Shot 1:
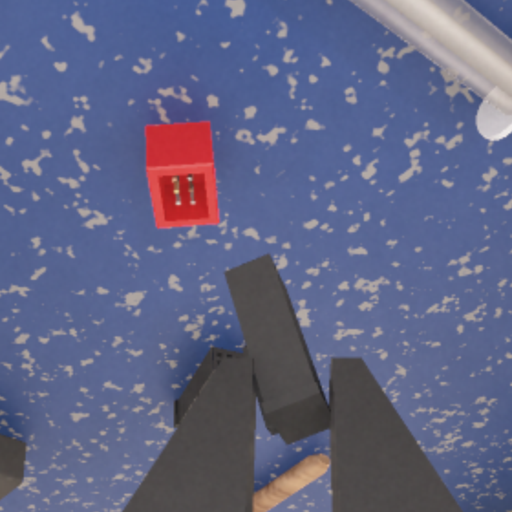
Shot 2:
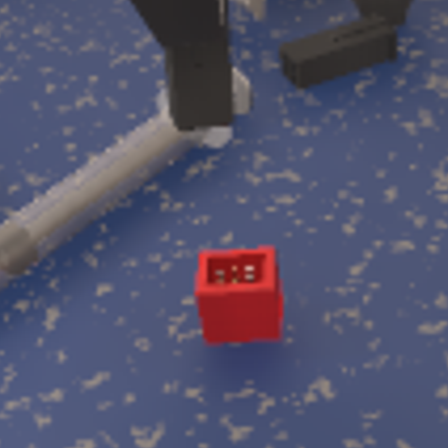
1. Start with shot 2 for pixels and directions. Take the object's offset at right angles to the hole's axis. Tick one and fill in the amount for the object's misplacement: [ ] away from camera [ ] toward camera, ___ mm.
Away from camera, 12.6 mm

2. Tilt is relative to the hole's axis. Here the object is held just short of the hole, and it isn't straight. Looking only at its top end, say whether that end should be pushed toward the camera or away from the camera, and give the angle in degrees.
Toward the camera, 8°

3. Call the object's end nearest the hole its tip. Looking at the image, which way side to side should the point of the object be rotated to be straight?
Right

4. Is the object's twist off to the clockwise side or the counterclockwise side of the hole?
counterclockwise

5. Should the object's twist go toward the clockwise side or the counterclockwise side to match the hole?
clockwise

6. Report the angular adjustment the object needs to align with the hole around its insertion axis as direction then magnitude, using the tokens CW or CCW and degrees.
CW 17

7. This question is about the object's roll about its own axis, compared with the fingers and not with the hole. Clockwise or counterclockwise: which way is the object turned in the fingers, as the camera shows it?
counterclockwise

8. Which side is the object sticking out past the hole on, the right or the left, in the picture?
left
